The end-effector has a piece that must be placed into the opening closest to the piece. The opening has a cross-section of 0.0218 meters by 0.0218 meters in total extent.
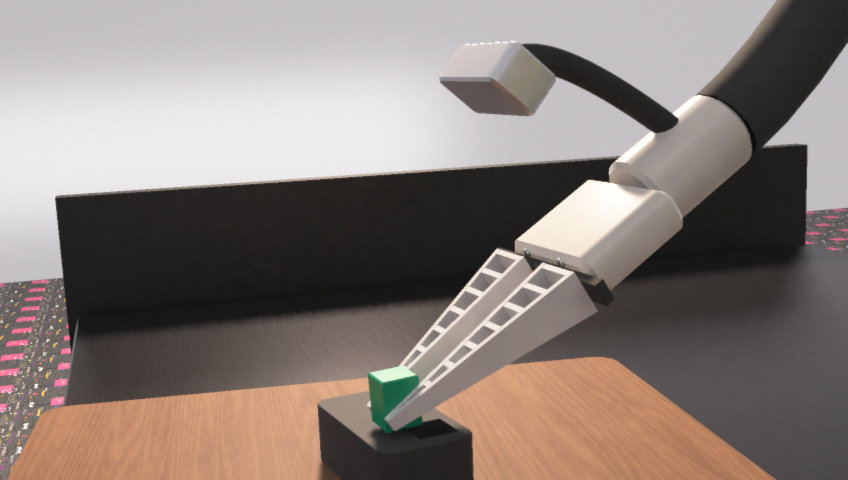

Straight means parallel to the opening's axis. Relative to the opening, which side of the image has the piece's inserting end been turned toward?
Right
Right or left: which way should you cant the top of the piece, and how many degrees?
Right, 2 degrees
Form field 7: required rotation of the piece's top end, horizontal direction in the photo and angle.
Right, 2°
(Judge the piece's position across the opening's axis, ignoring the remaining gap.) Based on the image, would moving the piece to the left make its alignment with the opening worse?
Yes
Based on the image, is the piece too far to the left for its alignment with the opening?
Yes
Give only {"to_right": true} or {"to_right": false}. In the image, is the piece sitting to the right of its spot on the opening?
{"to_right": false}
